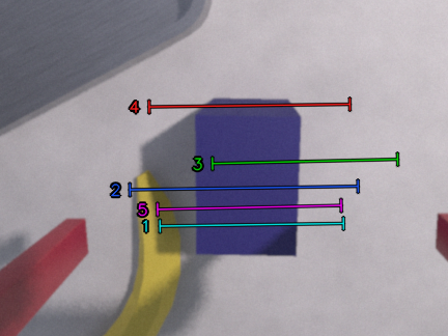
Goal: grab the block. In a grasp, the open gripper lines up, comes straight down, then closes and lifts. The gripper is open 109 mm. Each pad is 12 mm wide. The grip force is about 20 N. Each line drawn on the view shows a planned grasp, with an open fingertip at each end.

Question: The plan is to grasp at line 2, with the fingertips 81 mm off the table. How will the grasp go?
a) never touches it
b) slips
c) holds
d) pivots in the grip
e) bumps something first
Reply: a
